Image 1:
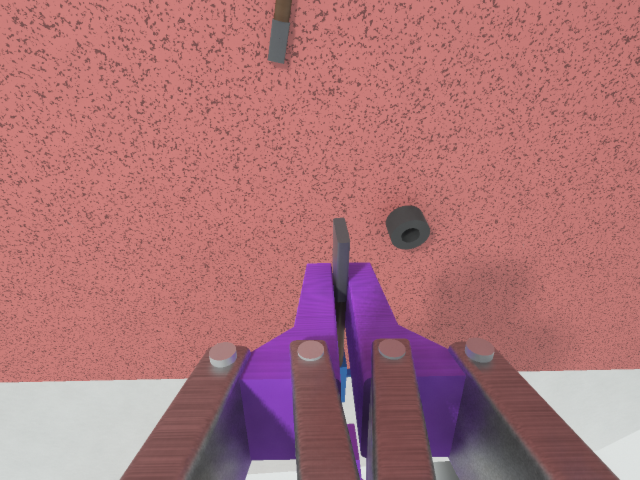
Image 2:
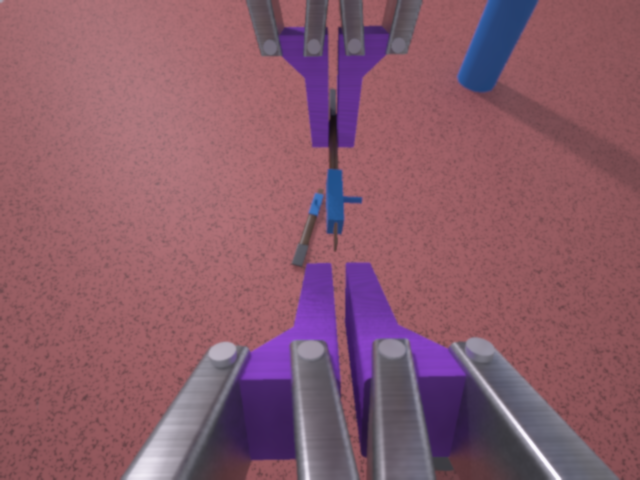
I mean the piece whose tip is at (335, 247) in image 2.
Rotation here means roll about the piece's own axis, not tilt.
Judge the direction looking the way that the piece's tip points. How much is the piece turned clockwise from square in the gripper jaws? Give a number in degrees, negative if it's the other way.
-4.7

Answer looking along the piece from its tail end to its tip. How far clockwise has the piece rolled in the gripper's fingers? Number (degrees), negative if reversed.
-4.7

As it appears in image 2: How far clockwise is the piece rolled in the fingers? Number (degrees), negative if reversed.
4.7
